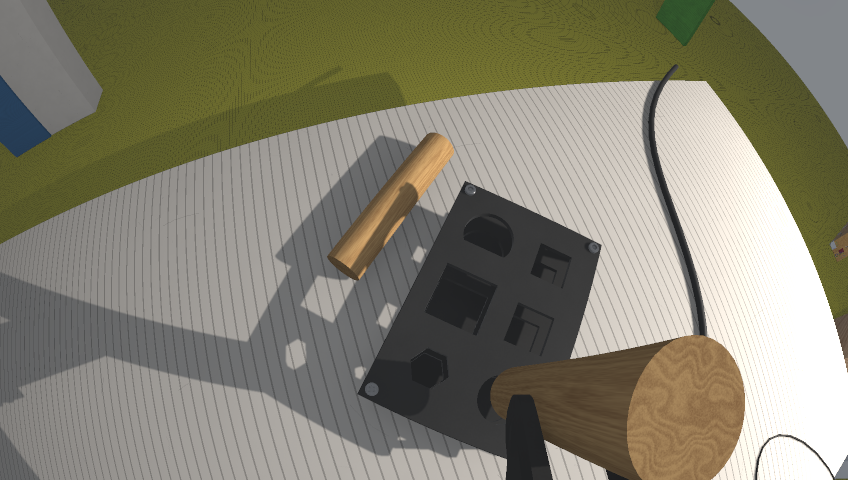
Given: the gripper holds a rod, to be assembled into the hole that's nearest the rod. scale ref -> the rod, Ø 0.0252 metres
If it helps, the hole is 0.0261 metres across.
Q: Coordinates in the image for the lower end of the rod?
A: (518, 394)
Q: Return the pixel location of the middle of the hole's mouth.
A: (502, 399)
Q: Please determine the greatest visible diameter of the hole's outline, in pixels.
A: 50 px
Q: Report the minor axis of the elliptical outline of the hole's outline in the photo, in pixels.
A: 48 px
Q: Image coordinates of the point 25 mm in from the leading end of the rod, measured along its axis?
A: (533, 397)
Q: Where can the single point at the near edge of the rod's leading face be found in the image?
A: (490, 395)
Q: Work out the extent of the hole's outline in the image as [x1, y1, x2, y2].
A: [477, 374, 526, 424]
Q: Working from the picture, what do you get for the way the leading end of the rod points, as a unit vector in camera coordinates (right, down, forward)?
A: [0.02, 0.35, 0.94]
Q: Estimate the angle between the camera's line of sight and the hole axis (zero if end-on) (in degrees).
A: 16°
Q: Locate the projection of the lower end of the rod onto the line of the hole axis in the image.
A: (517, 399)
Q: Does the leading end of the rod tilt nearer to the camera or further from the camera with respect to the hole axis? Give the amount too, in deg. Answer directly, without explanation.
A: Further, 5°
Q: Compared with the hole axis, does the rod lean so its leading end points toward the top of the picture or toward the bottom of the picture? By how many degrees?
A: Up, 3°
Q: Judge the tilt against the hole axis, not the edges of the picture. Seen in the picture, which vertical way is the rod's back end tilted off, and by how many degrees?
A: Down, 3°
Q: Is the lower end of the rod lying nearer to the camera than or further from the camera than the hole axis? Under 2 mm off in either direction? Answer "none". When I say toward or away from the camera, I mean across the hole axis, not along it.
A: none
